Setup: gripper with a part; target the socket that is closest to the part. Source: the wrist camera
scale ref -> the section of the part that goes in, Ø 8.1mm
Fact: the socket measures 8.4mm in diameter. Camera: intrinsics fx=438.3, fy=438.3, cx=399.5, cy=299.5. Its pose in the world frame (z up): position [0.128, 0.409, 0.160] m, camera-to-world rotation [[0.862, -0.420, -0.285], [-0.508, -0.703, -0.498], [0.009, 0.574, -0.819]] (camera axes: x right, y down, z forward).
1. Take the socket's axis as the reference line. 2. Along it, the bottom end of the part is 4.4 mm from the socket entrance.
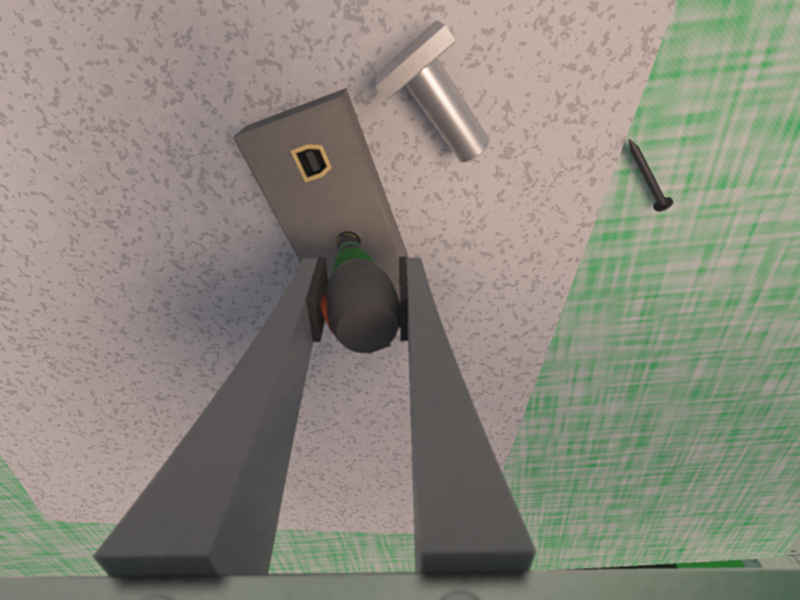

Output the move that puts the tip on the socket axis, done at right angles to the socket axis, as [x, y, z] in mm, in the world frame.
[-1.3, -1.8, 0.0]
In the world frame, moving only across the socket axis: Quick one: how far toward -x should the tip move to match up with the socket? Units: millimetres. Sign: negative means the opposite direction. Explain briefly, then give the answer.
Move to the right ≈ 0.3 mm, along [0.72, -0.69, 0.00]
Move away from the viewer ≈ 2.1 mm, along [-0.69, -0.72, 0.00]
x: 0.3 × 0.72 + 2.1 × -0.69 = -1.2 mm
Final answer: +1.2
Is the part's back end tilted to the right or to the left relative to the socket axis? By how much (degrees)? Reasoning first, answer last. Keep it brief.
Tip at (347, 242)
50 mm back along its center line: (367, 328)
If it were straight, that would be at (330, 332)
The difference has a component of 35.5 px to the right
At about 3.84 px/mm, that's 35.5 / 3.84 = 9.2 mm
Its back end leans asin(9.2 / 50) = 11° that way, so its tip points to the left
Final answer: right, 11°
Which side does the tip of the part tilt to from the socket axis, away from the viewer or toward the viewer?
away
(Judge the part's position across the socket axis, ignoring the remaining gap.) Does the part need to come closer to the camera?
No.
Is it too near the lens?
Yes
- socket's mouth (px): (348, 242)
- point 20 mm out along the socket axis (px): (343, 270)
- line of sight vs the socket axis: 28°
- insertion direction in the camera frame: [-0.01, -0.57, 0.82]
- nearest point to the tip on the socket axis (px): (347, 248)
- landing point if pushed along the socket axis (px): (348, 237)
